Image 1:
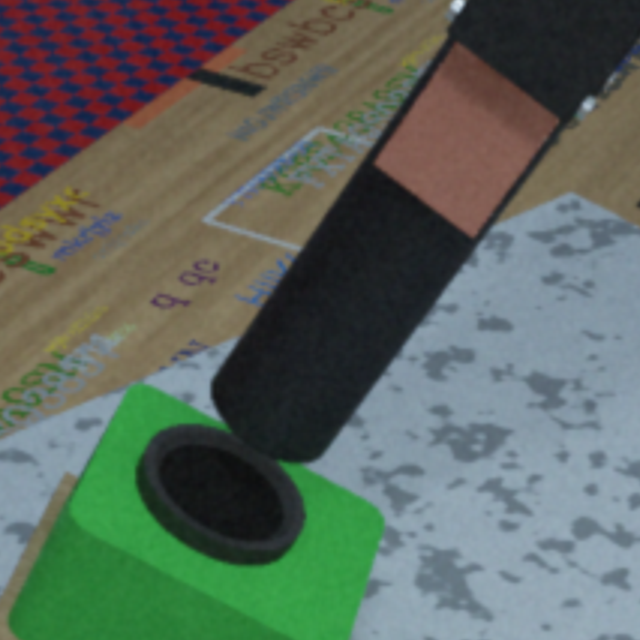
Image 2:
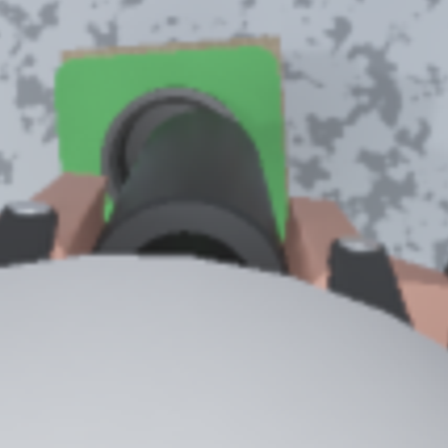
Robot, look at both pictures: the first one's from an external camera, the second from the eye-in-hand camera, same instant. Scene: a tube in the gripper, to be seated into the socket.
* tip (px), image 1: (269, 414)
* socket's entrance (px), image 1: (226, 485)
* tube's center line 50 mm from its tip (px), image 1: (388, 247)
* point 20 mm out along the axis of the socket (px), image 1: (265, 419)
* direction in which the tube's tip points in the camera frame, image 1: [-0.53, 0.66, 0.53]
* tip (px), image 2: (199, 171)
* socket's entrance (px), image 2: (175, 162)
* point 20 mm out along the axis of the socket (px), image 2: (171, 171)
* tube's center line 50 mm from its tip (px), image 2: (194, 217)
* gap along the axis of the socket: 17 mm
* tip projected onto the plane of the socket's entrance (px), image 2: (201, 163)
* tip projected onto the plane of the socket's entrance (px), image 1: (235, 470)

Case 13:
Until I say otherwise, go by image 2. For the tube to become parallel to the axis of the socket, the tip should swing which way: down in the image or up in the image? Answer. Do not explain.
down

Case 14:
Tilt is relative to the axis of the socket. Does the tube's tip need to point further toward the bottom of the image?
Yes

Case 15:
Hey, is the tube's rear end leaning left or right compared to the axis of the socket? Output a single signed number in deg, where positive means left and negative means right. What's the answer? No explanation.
0

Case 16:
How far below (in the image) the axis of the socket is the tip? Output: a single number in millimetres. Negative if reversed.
0

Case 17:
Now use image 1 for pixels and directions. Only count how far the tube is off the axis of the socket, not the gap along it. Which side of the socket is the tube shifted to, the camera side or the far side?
The far side, 7 mm.
